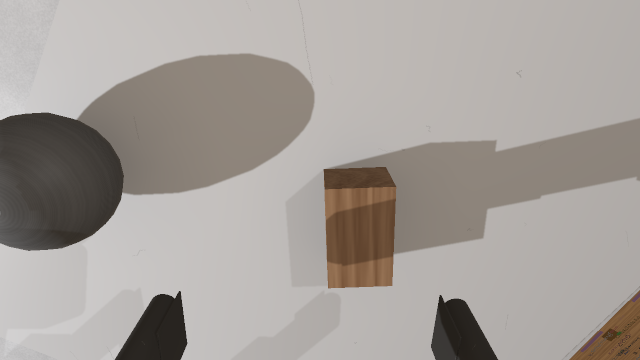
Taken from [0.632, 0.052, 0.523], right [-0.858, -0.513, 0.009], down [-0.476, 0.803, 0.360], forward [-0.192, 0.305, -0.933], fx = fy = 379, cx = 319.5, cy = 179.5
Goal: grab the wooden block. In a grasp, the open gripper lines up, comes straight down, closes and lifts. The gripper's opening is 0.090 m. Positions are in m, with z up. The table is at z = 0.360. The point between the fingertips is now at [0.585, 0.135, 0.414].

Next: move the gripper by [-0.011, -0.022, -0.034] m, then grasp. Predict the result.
It's held firmly, and lifts cleanly.
